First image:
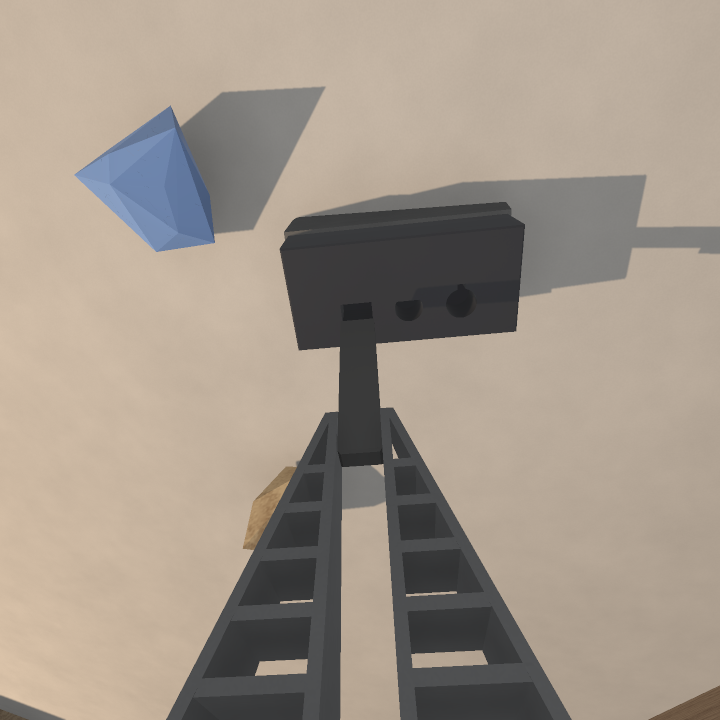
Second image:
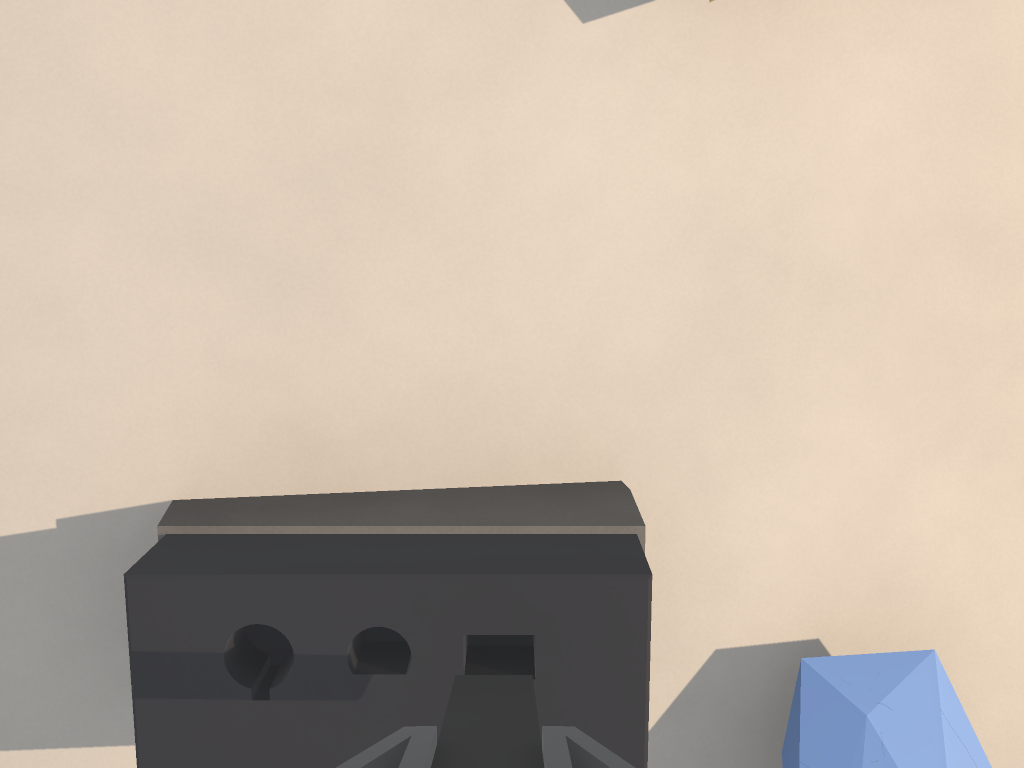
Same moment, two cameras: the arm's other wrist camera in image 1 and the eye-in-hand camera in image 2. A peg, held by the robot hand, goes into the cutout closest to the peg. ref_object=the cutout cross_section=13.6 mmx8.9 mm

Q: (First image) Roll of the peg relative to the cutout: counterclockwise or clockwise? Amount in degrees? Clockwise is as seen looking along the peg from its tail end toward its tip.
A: 0.0°
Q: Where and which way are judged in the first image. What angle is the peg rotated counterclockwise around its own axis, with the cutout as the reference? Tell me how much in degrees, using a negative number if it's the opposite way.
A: 0.0
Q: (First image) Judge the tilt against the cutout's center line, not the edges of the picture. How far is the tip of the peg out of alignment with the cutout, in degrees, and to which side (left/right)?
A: 1.6 degrees, left
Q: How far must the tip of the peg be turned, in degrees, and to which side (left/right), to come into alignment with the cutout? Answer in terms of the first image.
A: 1.6 degrees, right
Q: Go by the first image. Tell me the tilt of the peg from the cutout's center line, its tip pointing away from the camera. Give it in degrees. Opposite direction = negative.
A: -15.3
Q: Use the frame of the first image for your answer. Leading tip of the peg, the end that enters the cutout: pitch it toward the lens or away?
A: Away
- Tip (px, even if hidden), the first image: (358, 326)
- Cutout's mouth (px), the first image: (356, 313)
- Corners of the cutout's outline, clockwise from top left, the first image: (340, 304), (371, 302), (373, 321), (342, 323)
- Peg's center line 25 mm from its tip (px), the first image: (359, 370)
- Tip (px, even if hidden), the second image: (494, 699)
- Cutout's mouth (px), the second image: (499, 657)
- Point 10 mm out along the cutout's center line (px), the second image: (498, 681)
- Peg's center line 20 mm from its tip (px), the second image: (492, 727)
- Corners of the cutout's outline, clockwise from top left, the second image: (463, 635), (535, 635), (535, 679), (463, 679)
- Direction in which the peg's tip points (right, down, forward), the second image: [0.00, 0.10, 1.00]
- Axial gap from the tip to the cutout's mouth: 16 mm
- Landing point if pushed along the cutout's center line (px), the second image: (495, 659)
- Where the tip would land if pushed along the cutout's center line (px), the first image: (358, 311)
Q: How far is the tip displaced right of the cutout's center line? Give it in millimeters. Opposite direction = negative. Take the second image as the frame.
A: -1
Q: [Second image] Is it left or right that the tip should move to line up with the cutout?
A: Right
